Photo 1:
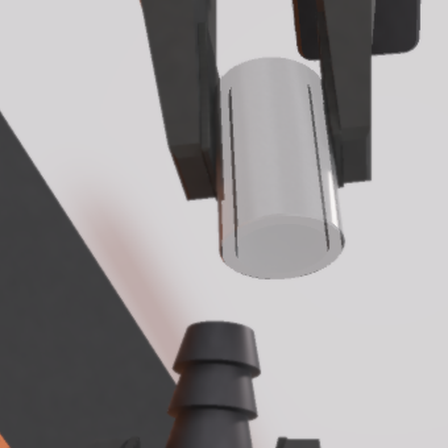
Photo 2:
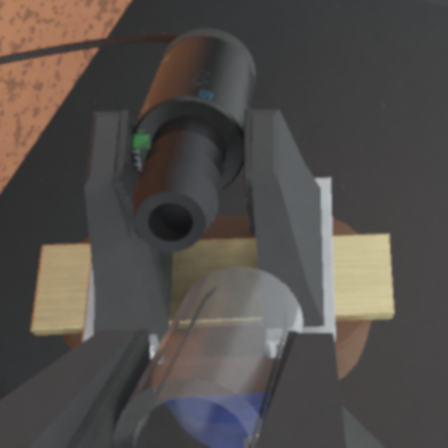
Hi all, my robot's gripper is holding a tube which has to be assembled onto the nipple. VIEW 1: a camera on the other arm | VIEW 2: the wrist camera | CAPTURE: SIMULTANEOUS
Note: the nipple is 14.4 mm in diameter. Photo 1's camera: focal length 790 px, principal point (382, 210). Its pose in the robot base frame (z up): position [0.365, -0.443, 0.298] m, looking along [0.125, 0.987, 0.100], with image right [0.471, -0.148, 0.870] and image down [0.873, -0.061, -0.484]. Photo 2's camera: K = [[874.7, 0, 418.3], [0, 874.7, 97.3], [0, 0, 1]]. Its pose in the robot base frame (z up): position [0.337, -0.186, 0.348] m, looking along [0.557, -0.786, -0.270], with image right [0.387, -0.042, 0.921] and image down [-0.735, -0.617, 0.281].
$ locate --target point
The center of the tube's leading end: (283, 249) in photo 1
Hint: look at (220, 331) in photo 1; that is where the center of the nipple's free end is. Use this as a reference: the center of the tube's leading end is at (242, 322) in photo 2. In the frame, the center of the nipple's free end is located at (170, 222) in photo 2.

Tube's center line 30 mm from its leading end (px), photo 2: (196, 437)
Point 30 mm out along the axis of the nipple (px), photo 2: (142, 334)
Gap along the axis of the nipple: 9.0 mm
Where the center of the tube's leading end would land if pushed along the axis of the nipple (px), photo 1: (279, 303)
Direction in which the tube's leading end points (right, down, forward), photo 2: [0.00, -0.25, 0.97]

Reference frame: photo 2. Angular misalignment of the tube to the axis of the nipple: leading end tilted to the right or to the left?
Right

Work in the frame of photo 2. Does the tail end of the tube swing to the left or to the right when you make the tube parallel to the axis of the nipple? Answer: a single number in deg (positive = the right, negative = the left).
9
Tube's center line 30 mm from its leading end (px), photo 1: (270, 106)

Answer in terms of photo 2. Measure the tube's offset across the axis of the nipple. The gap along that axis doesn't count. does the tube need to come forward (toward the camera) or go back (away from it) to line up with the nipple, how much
forward, 11.4 mm

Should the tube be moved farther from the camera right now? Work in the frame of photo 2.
No

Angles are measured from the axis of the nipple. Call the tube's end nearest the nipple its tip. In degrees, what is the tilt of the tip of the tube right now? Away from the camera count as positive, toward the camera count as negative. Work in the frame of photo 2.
+5°

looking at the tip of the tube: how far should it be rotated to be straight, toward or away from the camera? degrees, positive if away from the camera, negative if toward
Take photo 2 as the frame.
-5°
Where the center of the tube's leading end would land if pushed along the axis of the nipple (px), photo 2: (244, 290)
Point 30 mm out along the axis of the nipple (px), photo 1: (235, 175)

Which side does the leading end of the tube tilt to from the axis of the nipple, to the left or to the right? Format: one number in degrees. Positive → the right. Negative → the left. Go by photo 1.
7

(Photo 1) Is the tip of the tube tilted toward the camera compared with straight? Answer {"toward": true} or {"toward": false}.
{"toward": true}

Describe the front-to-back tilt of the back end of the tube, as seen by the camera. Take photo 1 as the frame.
Leaning away from the camera
